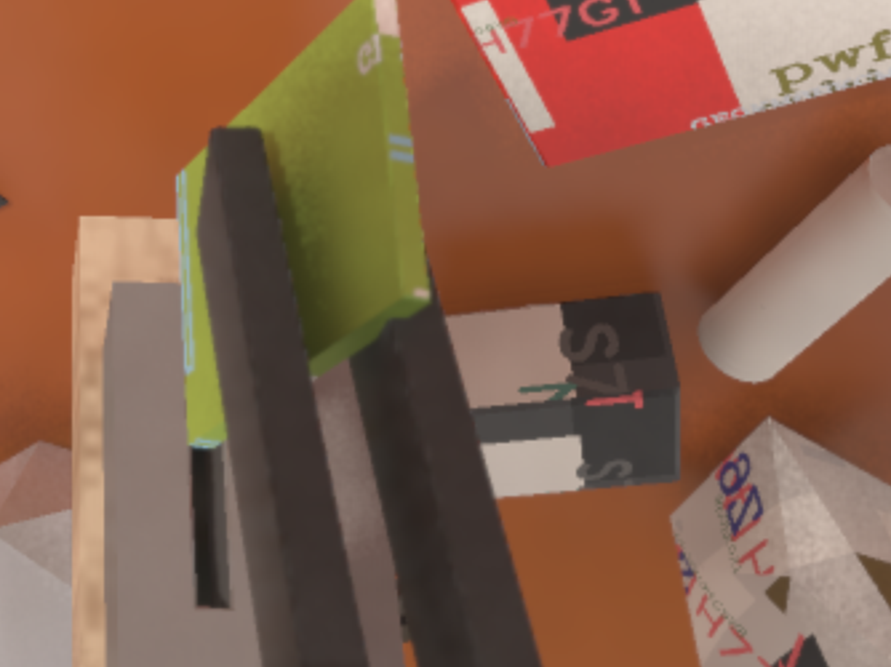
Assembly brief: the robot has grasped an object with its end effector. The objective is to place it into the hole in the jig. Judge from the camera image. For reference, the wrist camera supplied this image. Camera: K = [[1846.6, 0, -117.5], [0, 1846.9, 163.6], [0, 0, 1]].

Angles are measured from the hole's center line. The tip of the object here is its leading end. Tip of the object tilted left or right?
Left
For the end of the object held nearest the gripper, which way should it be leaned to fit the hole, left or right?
left
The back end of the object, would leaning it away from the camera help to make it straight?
Yes
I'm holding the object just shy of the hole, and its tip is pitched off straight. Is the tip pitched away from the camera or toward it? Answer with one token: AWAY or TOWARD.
AWAY
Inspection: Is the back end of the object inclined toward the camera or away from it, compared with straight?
The back end is inclined 3° toward the camera.
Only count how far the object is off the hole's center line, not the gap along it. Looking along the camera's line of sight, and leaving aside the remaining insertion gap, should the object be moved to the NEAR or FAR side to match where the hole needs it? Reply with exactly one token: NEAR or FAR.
NEAR
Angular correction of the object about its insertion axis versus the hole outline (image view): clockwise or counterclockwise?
clockwise
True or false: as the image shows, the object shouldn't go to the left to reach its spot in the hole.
True
